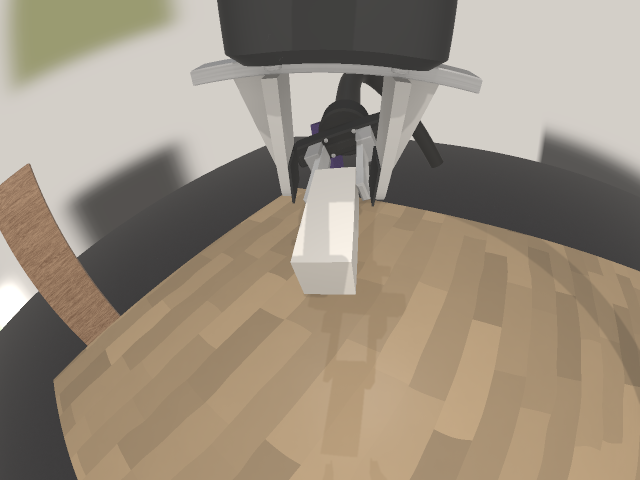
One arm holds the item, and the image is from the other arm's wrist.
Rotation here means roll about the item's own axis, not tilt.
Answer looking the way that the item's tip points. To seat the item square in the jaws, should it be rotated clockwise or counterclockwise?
clockwise

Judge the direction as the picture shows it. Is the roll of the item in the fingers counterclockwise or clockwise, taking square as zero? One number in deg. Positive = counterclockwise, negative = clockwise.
-15
